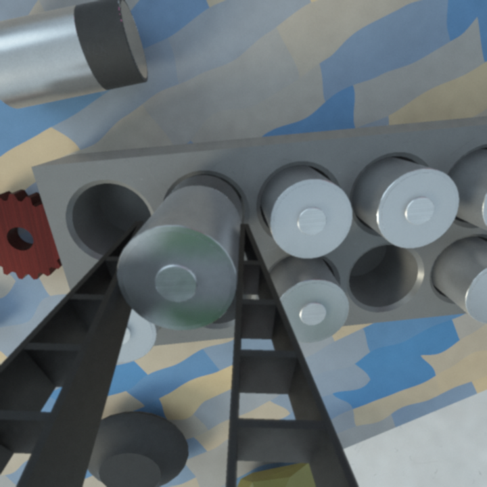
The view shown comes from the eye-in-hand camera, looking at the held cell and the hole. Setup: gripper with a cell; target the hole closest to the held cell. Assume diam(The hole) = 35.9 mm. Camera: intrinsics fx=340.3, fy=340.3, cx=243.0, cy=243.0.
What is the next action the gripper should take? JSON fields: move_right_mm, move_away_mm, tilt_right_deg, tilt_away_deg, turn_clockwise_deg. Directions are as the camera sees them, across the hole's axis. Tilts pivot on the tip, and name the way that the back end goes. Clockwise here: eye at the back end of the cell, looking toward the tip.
{"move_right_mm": 0.7, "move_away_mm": 2.4, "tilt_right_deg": 4, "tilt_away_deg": -2, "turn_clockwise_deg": 0}
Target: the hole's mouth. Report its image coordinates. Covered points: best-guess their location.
x=206, y=214
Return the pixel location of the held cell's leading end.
x=204, y=212
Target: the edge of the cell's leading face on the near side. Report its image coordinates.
x=210, y=175
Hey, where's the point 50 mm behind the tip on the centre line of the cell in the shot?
x=184, y=263
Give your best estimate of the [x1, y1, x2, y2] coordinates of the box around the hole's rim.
[166, 175, 245, 250]
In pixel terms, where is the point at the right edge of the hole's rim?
x=244, y=221
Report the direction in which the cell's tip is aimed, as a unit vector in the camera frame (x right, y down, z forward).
[0.02, -0.40, 0.92]
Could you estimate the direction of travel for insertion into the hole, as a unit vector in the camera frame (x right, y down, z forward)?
[-0.06, -0.37, 0.93]
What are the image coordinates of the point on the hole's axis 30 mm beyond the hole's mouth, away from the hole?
x=202, y=237
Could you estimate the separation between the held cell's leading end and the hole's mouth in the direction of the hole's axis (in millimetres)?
5.2 mm
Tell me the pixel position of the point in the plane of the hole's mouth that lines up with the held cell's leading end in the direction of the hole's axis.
x=205, y=209
